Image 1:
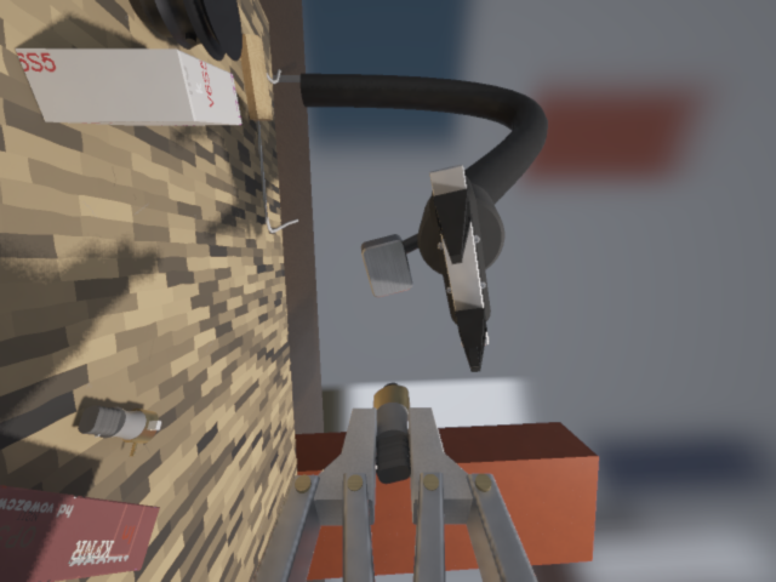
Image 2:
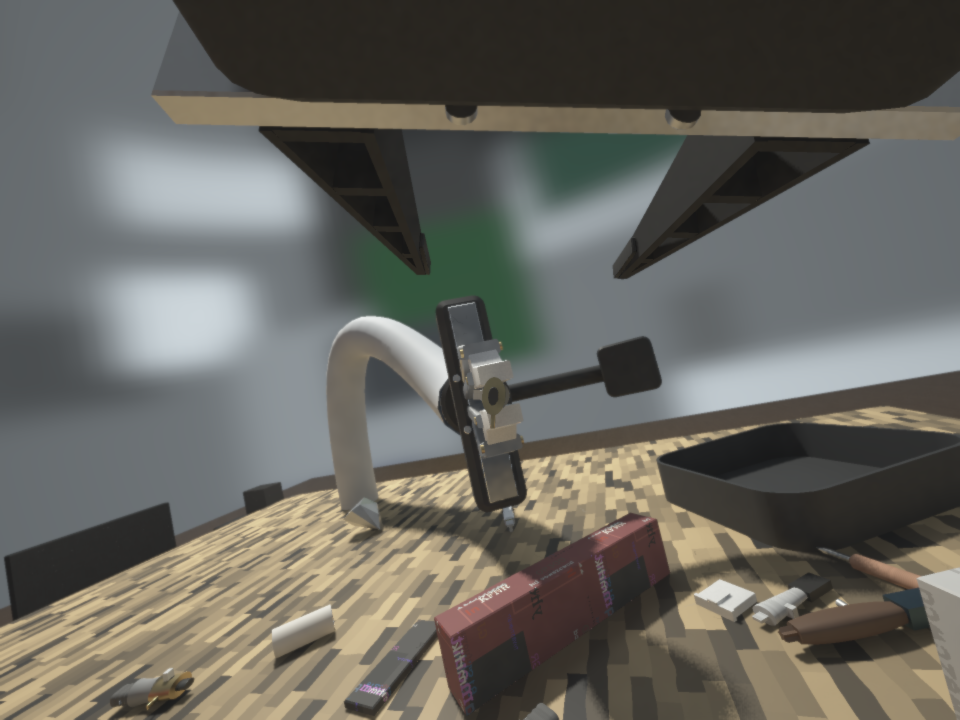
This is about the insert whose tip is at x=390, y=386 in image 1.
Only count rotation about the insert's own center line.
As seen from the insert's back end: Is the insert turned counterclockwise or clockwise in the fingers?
counterclockwise

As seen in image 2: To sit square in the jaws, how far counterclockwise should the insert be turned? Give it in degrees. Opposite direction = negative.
16

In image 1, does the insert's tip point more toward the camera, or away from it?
away

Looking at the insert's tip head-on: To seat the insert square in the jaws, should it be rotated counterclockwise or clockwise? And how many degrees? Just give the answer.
16° counterclockwise

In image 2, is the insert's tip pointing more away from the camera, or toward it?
toward

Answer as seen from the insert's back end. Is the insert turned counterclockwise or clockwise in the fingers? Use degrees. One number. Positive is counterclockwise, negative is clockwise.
16
